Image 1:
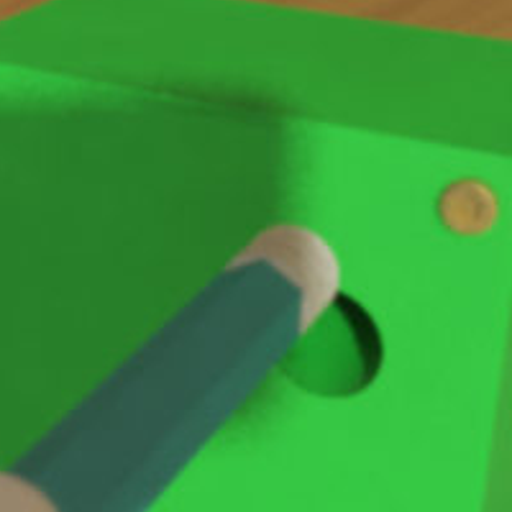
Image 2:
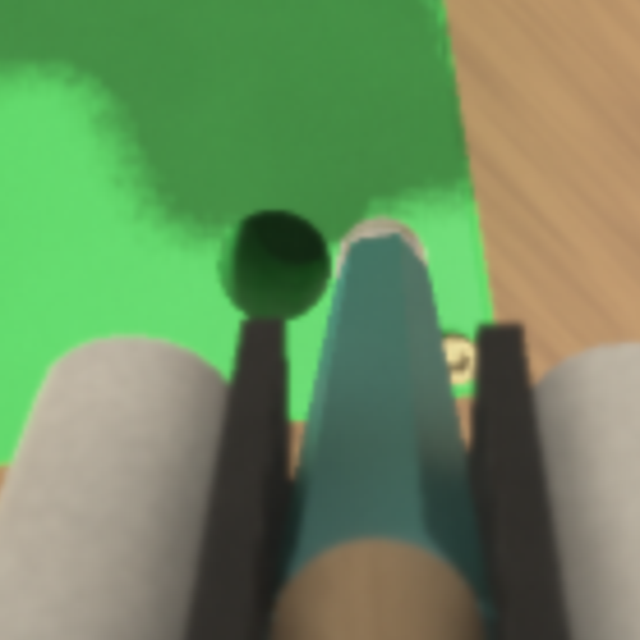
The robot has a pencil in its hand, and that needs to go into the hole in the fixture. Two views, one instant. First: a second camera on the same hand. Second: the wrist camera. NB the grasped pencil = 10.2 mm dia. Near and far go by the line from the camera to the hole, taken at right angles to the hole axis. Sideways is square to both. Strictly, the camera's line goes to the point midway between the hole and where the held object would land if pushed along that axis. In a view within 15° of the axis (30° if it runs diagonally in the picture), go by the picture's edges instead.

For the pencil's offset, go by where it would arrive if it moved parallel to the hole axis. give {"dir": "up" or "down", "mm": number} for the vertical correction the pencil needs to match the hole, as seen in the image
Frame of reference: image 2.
{"dir": "down", "mm": 2.8}

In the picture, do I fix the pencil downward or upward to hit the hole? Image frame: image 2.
Fix it downward in the picture.

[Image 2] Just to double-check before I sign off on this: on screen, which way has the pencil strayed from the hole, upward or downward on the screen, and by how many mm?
Upward, 2.8 mm

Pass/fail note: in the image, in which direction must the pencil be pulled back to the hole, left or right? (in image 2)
Left

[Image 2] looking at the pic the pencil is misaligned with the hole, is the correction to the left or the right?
to the left

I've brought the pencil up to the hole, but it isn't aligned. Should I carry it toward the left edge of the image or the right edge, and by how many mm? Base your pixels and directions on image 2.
The left edge, 13.5 mm
